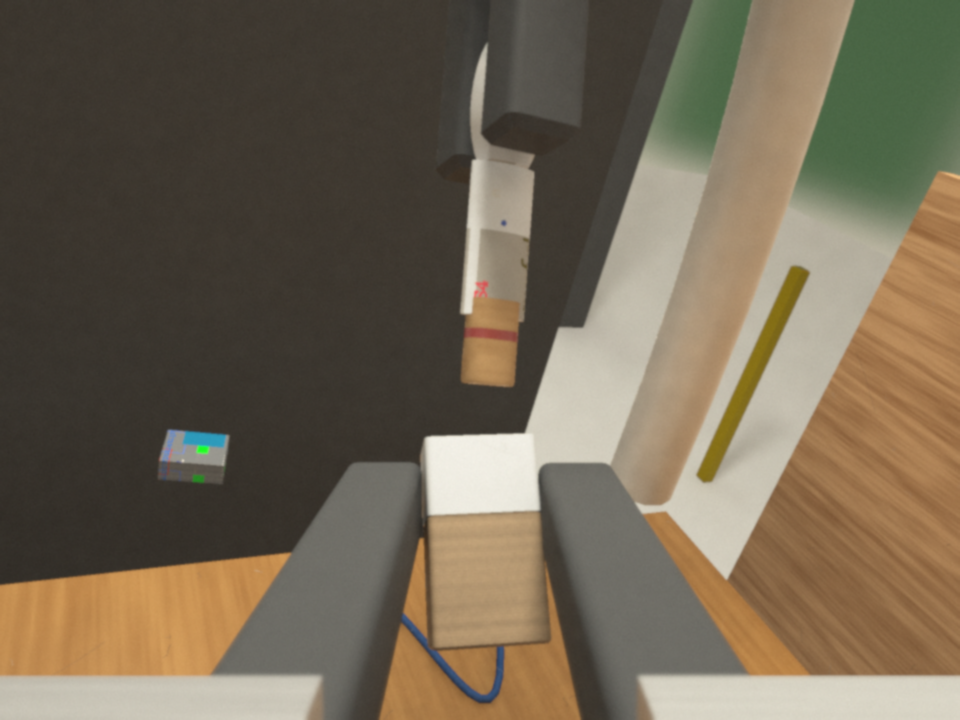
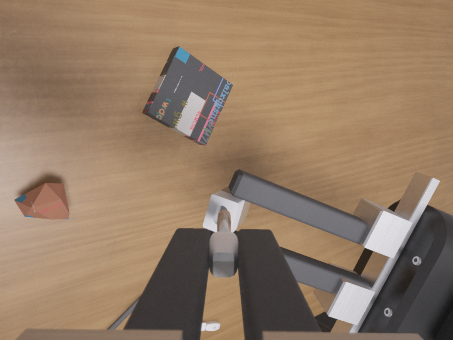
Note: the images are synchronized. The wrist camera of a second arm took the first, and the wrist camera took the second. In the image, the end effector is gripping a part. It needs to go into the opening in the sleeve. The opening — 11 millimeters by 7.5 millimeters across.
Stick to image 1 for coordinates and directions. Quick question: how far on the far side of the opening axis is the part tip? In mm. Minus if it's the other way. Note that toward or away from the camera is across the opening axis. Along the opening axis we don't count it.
-4
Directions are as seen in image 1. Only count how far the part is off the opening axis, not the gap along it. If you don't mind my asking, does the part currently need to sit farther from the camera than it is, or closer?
farther
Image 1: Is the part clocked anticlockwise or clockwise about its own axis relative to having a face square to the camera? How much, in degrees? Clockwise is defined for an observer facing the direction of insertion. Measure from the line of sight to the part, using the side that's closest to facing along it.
23 deg anticlockwise
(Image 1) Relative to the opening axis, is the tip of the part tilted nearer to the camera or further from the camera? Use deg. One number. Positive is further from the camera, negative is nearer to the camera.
15
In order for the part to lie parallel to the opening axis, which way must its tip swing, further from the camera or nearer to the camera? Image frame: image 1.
nearer
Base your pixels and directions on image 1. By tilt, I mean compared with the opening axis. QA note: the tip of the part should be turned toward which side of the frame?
Right
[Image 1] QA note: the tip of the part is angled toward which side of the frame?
Left
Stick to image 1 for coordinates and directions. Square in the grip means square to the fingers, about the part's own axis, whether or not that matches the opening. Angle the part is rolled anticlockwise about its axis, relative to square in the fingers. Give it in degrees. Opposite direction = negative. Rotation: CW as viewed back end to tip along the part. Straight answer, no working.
0
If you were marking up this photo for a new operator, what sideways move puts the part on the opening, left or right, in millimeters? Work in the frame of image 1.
Left, 3 mm
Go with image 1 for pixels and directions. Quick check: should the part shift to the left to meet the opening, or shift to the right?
It should shift to the left.
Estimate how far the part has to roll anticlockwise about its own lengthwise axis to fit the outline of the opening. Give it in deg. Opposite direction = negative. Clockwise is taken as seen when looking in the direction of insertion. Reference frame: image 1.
-16
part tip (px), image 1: (487,384)
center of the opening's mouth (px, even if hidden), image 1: (475,445)
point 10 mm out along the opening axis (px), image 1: (472,392)
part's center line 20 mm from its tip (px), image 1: (495,274)
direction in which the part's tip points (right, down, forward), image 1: [-0.07, 0.99, -0.07]
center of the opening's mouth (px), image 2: (220,215)
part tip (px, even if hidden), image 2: (224,219)
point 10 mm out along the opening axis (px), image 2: (214,220)
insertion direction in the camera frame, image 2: [0.29, -0.10, 0.95]
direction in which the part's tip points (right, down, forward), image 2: [0.00, -0.09, 1.00]
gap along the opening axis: 10 mm
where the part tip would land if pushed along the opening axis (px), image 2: (229,214)
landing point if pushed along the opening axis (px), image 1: (491,439)
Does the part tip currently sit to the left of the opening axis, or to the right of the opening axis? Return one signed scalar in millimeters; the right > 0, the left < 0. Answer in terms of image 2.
5
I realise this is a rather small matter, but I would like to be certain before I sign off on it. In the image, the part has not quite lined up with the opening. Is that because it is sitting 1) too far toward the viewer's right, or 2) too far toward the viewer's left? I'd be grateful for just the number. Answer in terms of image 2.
1
